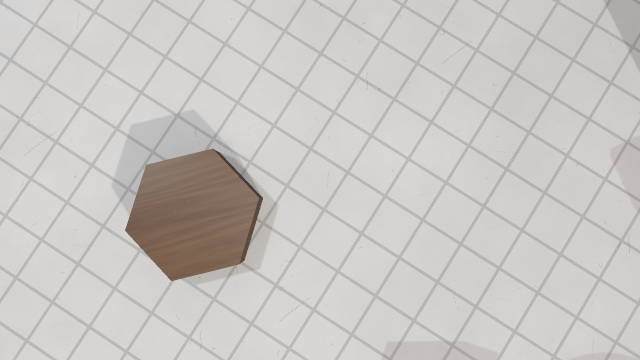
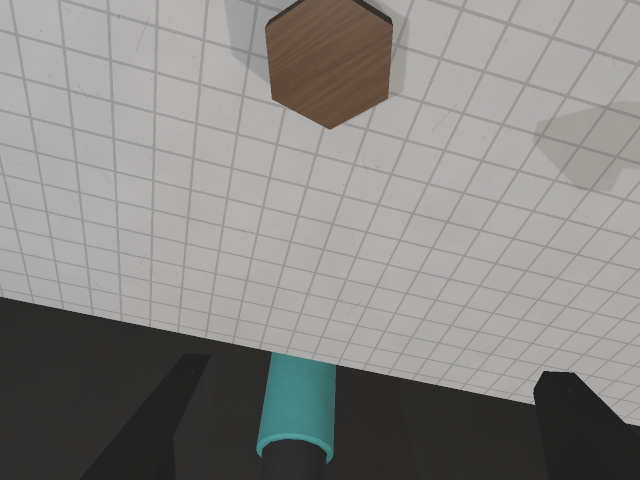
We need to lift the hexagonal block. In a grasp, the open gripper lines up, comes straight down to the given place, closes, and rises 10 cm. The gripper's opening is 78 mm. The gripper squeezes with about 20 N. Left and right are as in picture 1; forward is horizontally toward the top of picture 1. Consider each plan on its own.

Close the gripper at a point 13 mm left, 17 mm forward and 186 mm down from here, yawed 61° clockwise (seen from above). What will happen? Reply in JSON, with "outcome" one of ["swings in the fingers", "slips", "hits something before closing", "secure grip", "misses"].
{"outcome": "secure grip"}

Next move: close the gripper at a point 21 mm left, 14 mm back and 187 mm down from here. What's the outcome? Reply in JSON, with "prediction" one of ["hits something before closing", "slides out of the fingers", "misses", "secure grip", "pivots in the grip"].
{"prediction": "slides out of the fingers"}

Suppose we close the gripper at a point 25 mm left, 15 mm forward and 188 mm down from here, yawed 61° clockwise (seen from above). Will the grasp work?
Yes
